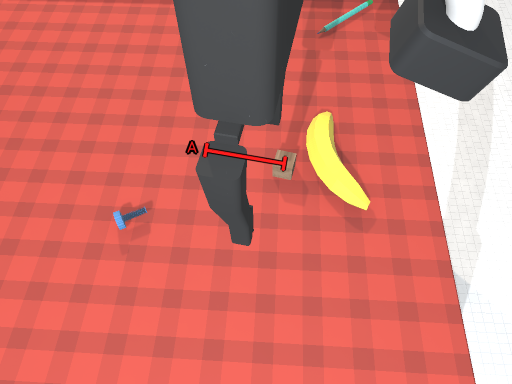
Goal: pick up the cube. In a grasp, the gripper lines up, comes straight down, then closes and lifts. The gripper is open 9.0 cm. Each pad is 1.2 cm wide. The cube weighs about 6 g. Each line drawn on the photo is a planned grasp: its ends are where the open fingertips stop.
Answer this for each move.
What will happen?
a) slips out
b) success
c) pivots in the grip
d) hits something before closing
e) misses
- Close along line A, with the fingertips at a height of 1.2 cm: d
